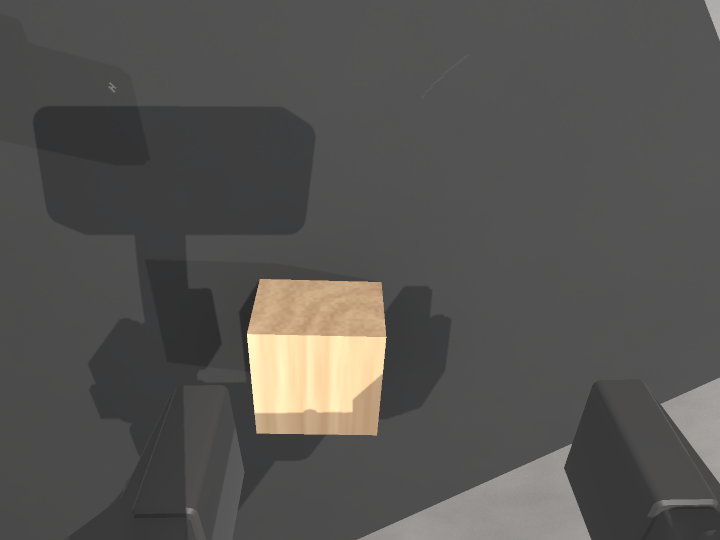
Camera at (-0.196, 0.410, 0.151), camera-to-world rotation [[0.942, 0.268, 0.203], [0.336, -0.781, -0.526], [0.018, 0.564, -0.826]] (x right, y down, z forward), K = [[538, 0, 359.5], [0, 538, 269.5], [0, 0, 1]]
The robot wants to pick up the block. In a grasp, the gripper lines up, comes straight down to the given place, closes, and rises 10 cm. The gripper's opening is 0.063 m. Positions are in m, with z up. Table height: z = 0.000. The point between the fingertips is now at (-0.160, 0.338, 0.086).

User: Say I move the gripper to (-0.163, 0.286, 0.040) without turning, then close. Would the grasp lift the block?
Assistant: No.

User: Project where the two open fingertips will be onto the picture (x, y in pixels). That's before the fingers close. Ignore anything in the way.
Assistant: (214, 413) and (420, 410)

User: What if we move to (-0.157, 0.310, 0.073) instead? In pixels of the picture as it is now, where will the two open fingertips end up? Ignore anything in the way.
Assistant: (233, 464) and (503, 459)

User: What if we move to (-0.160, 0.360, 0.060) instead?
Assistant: (283, 258) and (593, 255)

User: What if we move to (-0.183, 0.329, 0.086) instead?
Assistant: (105, 433) and (446, 428)

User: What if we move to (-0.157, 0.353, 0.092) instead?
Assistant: (270, 409) and (658, 403)

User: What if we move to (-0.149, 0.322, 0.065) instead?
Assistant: (282, 409) and (548, 405)

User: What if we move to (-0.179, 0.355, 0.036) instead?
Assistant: (207, 199) and (472, 197)

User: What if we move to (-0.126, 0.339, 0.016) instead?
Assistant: (388, 265) and (595, 263)

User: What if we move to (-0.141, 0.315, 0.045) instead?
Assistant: (309, 378) and (537, 375)
